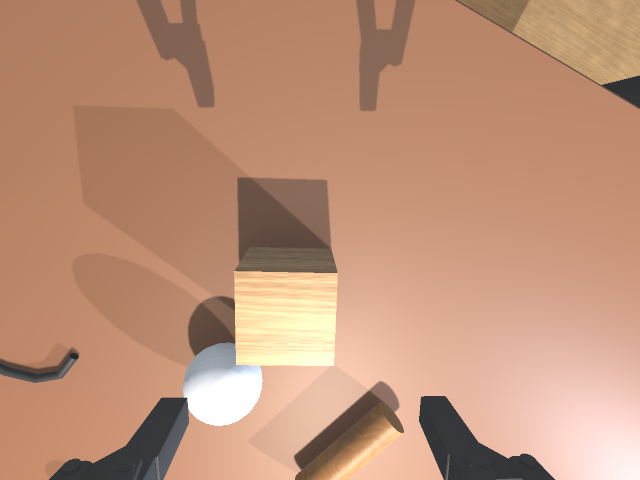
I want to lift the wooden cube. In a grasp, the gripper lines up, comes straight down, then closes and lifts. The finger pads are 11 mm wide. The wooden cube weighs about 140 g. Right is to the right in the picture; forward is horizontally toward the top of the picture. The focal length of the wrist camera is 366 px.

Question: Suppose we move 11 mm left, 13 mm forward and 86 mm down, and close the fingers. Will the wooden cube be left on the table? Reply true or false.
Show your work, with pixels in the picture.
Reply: Open fingertips: (213, 295) and (360, 296)
Their height above the table: 64 mm
Way in: clear.
Between the pads: nothing. They close 2 mm short of it.
Answer: true

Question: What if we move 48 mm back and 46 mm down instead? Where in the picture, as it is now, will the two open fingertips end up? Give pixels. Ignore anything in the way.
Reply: (223, 431) and (388, 430)

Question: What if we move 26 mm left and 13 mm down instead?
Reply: (133, 390) and (348, 389)

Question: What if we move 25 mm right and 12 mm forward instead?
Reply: (252, 379) and (485, 378)

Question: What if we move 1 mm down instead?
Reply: (189, 408) and (419, 407)
